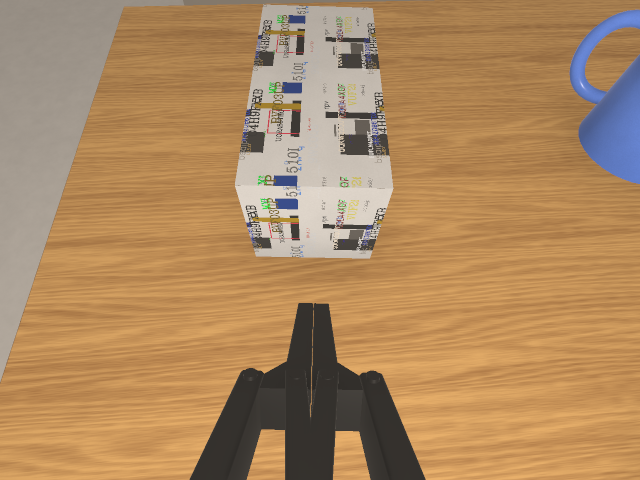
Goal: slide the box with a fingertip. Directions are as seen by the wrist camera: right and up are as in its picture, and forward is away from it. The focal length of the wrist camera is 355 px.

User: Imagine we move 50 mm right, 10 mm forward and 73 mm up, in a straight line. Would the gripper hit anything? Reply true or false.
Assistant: true

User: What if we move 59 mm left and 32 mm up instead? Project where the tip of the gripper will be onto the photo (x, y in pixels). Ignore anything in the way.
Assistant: (190, 251)

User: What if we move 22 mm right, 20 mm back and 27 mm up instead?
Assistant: (363, 266)

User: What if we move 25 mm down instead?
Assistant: (313, 370)

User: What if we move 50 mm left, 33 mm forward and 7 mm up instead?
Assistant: (226, 293)

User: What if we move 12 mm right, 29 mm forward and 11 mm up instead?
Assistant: (335, 287)

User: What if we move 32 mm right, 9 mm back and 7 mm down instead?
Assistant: (382, 339)
